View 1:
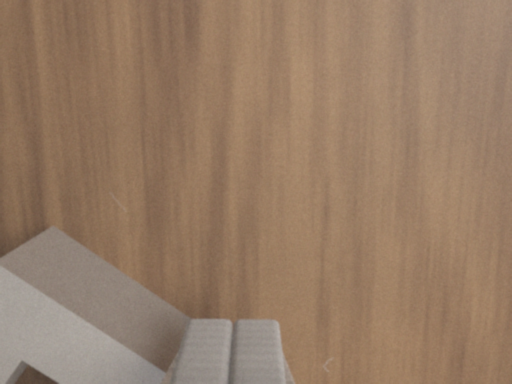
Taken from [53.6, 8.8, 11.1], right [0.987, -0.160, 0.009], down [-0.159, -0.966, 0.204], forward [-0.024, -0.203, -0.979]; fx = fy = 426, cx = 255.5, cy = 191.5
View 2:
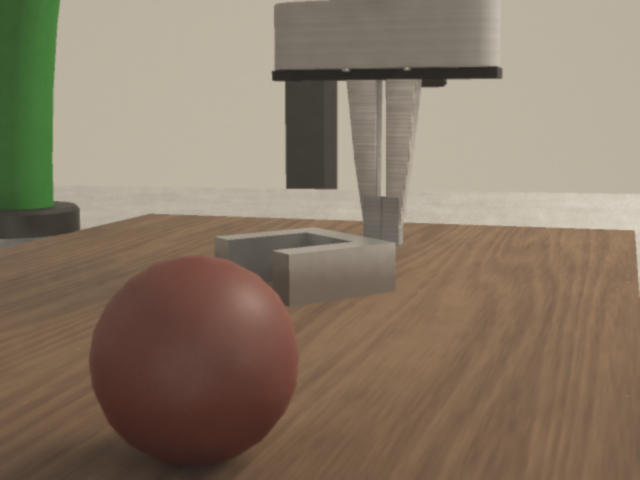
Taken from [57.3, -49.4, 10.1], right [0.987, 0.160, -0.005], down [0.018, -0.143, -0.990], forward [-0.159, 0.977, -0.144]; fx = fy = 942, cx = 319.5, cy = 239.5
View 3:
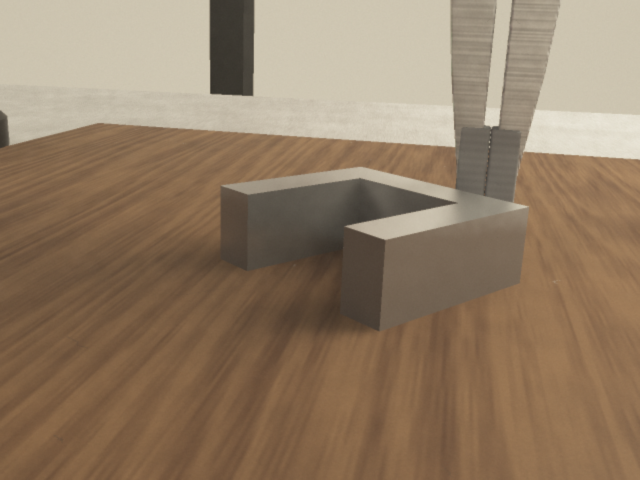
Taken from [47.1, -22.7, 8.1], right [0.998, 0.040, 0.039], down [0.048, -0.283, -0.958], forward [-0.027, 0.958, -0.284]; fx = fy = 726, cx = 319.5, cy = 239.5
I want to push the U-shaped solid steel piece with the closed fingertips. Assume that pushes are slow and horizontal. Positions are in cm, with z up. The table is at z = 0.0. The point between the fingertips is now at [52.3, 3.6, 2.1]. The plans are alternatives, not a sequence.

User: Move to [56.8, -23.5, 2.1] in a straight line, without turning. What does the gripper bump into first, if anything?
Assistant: The U-shaped solid steel piece

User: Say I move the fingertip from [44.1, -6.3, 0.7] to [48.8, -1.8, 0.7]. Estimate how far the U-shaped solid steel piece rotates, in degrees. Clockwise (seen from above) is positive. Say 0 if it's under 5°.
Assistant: -19

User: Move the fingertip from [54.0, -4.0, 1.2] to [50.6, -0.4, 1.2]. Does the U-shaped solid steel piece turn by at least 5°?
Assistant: No.

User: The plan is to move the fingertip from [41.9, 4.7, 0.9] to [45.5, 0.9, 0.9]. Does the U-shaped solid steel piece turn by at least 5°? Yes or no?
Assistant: Yes

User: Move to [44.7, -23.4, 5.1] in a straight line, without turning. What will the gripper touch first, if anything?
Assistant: The U-shaped solid steel piece
